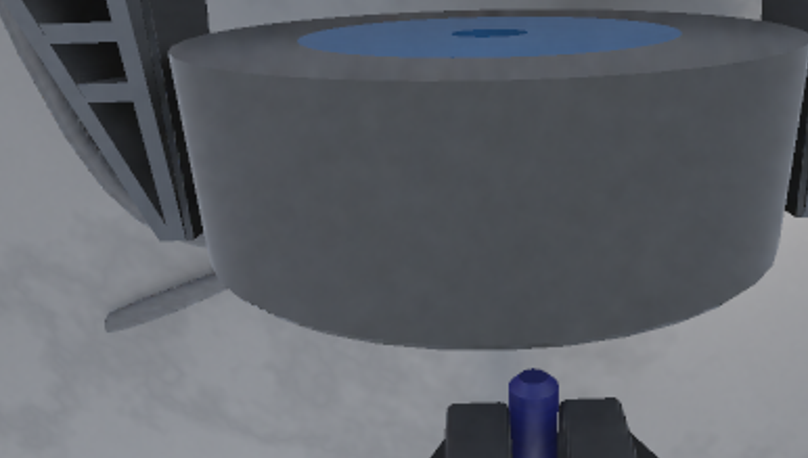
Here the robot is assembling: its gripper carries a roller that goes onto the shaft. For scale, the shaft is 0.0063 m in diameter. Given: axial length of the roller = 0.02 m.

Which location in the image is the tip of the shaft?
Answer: (533, 376)

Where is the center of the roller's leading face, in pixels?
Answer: (492, 228)

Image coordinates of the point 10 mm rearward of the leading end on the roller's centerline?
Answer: (491, 134)

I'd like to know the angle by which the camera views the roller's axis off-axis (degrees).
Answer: 71

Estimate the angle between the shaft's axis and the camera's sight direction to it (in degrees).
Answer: 58

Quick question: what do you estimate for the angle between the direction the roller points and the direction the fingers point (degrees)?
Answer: 4

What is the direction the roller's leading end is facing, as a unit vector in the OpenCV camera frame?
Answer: [0.02, 0.89, 0.46]

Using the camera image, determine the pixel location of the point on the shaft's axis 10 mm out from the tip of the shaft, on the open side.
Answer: (532, 304)

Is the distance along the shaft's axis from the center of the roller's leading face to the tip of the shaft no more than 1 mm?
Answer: no

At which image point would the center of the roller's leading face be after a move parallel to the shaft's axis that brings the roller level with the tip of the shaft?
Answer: (498, 390)

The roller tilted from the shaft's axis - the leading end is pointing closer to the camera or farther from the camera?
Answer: closer

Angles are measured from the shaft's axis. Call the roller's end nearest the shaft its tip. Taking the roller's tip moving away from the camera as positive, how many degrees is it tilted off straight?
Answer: -3°

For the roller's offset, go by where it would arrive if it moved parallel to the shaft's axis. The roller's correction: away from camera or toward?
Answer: Away from the camera.

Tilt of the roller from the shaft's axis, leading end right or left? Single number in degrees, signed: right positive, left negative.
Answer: -1

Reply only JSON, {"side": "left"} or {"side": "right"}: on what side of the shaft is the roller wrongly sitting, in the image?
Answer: {"side": "left"}

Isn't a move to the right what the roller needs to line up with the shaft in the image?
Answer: Yes
